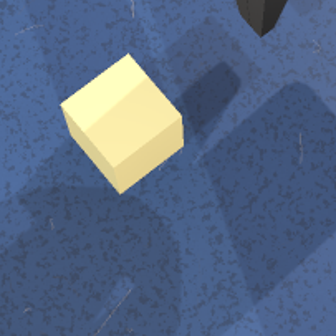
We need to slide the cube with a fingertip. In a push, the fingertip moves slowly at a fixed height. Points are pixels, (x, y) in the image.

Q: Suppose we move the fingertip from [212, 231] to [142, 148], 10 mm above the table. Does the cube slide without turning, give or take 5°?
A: Yes
